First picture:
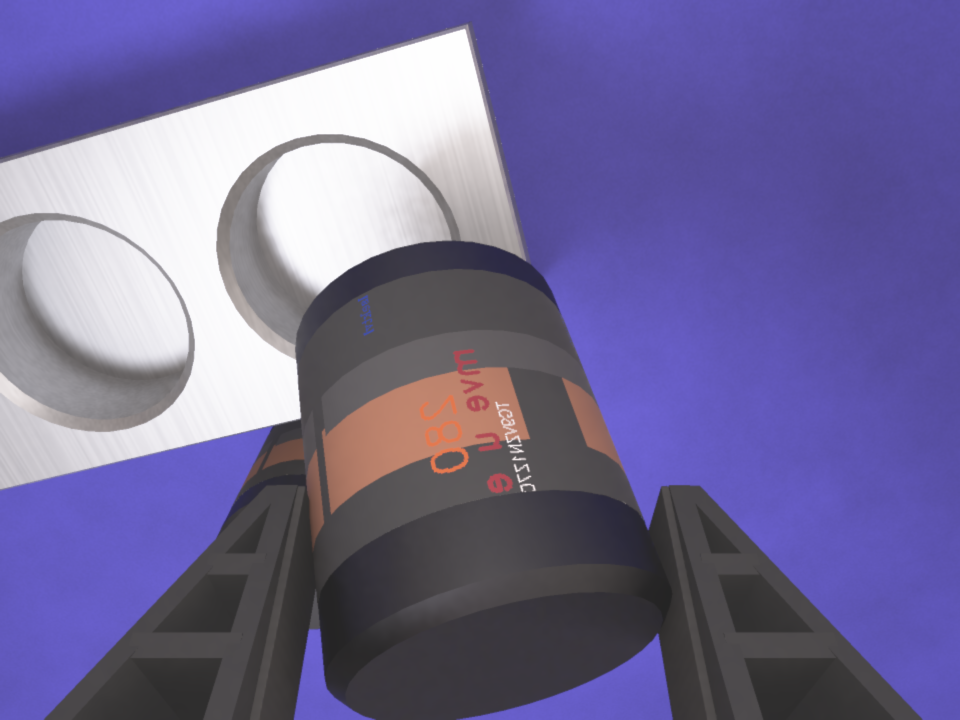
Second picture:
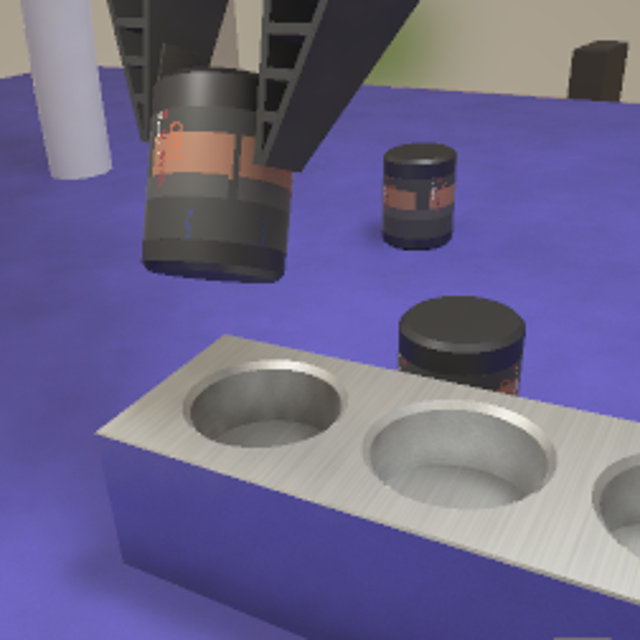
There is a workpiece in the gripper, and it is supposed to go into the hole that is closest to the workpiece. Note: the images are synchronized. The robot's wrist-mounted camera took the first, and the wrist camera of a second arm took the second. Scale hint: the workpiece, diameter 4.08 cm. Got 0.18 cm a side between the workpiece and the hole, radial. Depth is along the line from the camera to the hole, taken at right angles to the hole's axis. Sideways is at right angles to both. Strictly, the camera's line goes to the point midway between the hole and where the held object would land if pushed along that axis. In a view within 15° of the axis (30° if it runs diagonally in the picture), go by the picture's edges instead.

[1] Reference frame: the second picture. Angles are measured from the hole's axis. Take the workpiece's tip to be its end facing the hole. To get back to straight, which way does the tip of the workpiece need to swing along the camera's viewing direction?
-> Away from the camera

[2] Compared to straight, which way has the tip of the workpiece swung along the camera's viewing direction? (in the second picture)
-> Toward the camera

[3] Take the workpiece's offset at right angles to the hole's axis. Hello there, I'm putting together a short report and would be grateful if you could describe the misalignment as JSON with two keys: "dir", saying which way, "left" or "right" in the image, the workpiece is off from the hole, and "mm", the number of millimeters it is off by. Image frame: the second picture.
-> {"dir": "left", "mm": 11.5}

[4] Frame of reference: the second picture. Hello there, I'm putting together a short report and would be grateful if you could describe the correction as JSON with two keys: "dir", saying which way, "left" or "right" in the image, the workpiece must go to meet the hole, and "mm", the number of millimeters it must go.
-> {"dir": "right", "mm": 11.5}

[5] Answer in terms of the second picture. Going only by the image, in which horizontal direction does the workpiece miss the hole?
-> Leftward

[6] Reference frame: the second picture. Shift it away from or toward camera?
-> Toward

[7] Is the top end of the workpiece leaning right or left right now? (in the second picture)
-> Right

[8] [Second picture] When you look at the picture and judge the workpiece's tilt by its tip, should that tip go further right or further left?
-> The tip should go further right.

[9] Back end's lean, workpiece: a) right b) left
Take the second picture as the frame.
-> a
